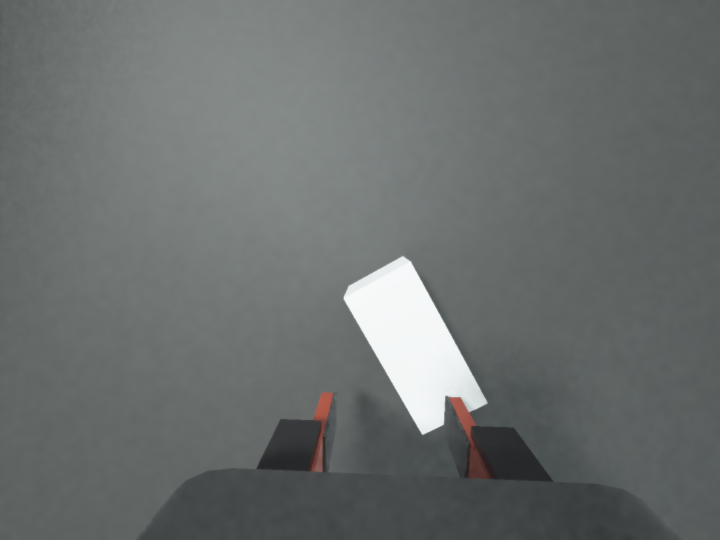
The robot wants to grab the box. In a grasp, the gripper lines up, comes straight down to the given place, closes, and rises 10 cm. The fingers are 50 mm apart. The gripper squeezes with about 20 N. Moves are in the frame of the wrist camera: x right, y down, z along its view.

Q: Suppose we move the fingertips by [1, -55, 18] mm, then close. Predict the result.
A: It's held firmly, and lifts cleanly.

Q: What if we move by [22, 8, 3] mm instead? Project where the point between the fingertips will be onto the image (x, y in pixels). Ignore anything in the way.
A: [434, 424]

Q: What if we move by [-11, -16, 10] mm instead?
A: [366, 369]

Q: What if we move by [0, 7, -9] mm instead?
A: [392, 438]

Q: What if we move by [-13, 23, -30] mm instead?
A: [361, 514]

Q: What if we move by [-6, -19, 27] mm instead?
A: [374, 353]

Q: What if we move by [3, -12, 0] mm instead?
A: [396, 386]

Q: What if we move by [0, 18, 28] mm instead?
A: [384, 419]
